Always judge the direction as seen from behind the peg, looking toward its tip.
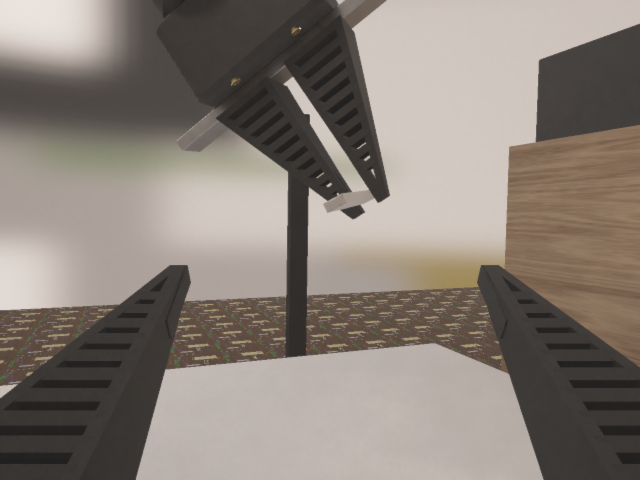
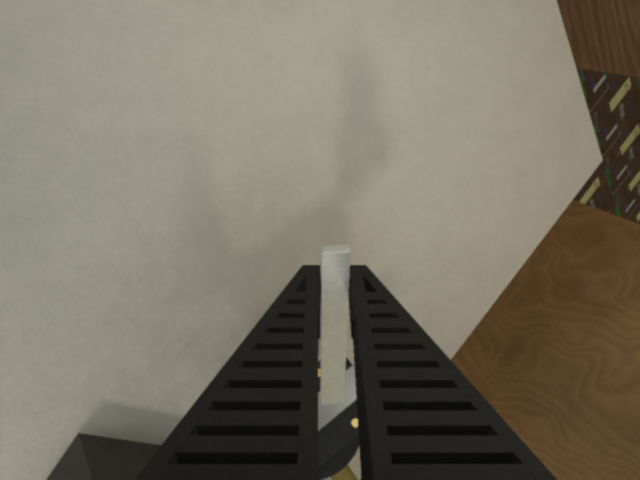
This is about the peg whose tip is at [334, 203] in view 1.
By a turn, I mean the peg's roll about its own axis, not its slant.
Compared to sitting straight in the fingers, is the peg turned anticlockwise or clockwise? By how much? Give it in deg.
anticlockwise, 6°
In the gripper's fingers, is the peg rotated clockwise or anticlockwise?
anticlockwise
